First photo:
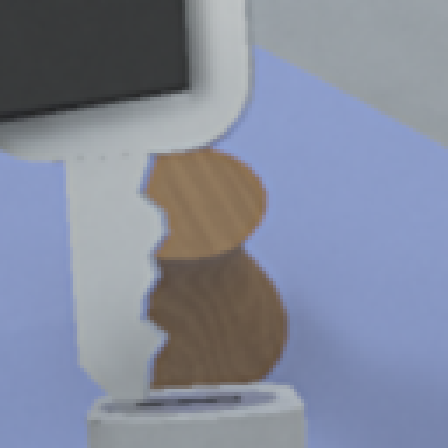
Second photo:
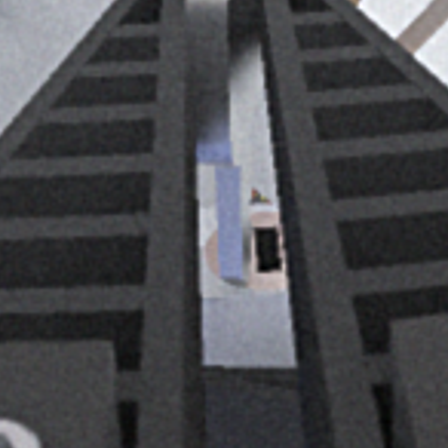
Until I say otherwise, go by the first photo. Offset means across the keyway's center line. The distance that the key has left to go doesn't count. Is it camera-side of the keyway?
No.
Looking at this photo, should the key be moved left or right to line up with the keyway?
It should be moved right.
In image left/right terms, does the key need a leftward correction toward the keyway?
No
